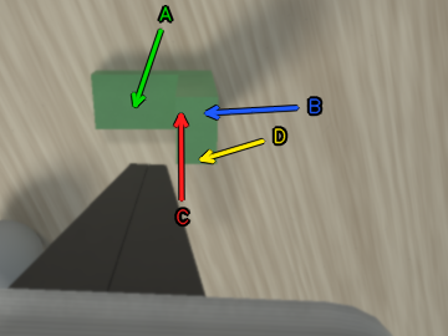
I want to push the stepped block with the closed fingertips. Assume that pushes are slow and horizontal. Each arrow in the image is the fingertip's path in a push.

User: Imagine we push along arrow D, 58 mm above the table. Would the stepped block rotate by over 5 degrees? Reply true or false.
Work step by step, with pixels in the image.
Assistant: The push goes from (262, 141) to (202, 159).
In the image, it goes mostly left.
The center of mass is at (174, 107). Projected to the push's height, it's at (171, 128).
The push's line passes below the center of mass.
Pushing left, below the center of mass, turns it clockwise.
Answer: true
